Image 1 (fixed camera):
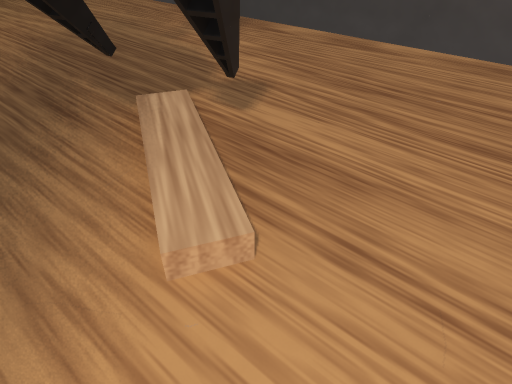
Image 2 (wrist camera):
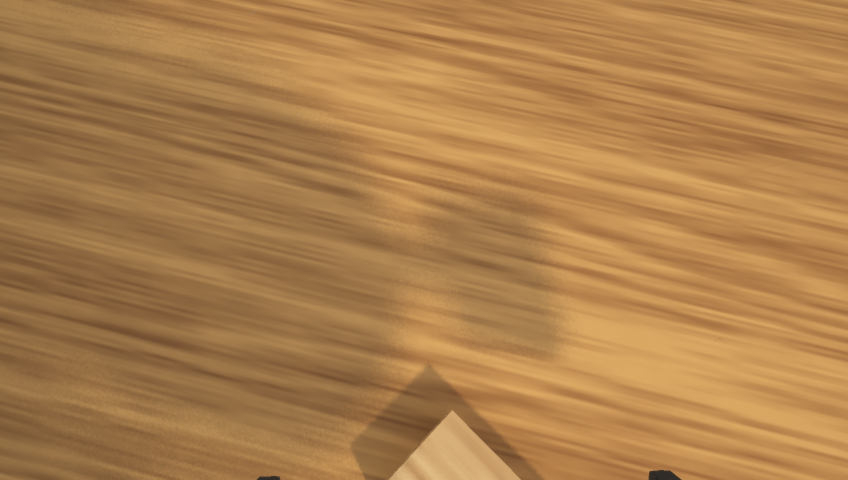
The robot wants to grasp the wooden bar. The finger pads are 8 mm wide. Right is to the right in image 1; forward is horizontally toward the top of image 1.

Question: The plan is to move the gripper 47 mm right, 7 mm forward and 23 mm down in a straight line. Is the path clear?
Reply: Yes
